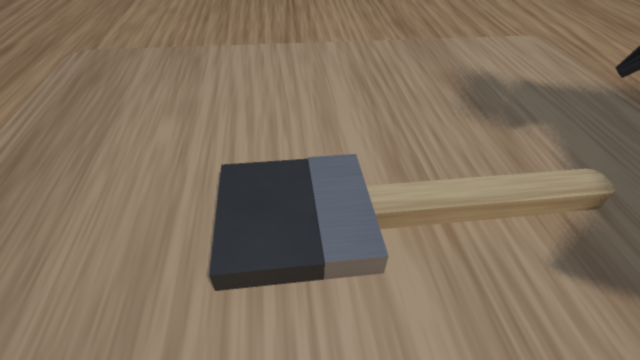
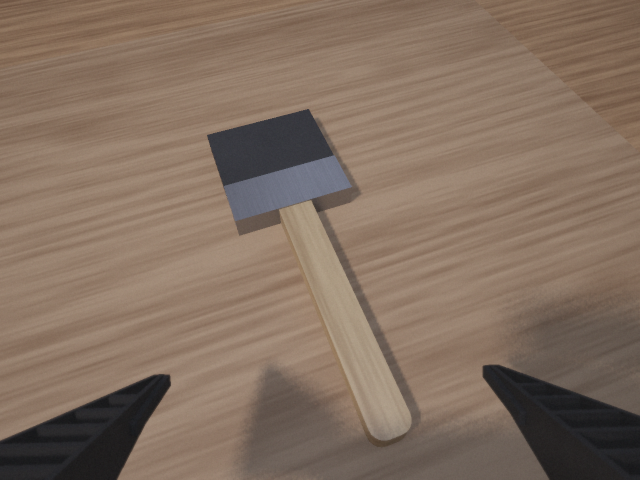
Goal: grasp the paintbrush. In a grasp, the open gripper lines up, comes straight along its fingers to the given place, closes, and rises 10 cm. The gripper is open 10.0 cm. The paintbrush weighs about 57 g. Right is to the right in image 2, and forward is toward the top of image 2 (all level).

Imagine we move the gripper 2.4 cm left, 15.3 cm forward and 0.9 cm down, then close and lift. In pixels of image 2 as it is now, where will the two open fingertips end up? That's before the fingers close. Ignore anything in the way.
(183, 98) and (373, 92)

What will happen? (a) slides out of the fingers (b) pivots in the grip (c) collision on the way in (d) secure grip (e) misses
e

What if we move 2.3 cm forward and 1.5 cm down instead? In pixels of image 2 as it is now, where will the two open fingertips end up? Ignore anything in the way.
(193, 332) and (459, 325)

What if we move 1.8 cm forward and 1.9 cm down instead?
(194, 348) and (458, 340)
